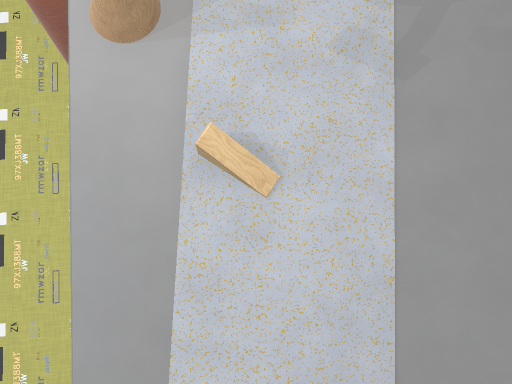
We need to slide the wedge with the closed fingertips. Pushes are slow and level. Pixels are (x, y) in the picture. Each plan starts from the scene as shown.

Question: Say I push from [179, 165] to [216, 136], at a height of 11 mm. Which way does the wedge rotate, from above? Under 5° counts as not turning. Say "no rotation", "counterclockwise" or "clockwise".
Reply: clockwise

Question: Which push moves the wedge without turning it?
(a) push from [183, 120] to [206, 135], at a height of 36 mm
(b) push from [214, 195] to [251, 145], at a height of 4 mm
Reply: (a)

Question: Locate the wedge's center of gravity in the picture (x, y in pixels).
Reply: [228, 155]
